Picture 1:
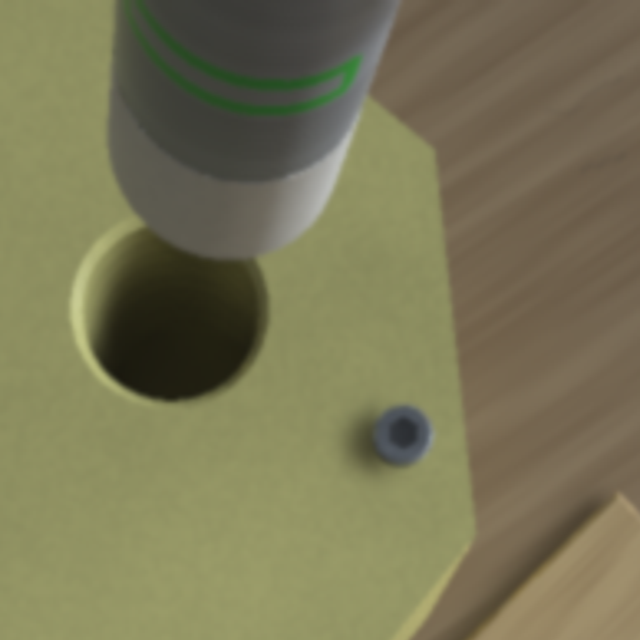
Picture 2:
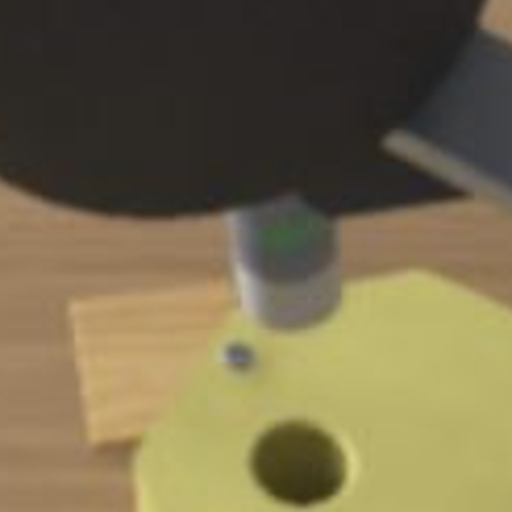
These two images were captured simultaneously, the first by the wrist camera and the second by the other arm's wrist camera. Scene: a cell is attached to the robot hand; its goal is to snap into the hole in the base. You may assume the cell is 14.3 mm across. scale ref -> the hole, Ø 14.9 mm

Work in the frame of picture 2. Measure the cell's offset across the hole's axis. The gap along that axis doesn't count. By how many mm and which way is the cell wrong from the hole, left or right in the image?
4 mm left
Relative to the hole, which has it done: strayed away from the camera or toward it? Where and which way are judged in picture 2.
away
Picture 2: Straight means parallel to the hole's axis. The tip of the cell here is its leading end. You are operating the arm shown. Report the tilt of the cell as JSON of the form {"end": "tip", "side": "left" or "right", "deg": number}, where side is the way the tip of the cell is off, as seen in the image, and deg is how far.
{"end": "tip", "side": "right", "deg": 7}
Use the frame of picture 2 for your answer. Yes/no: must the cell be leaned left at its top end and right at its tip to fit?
no
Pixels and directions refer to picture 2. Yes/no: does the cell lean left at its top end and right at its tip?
yes
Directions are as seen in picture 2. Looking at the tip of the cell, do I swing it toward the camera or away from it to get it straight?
Away
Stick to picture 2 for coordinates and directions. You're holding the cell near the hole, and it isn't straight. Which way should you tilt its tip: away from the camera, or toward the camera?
away
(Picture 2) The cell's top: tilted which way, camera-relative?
Away from the camera.
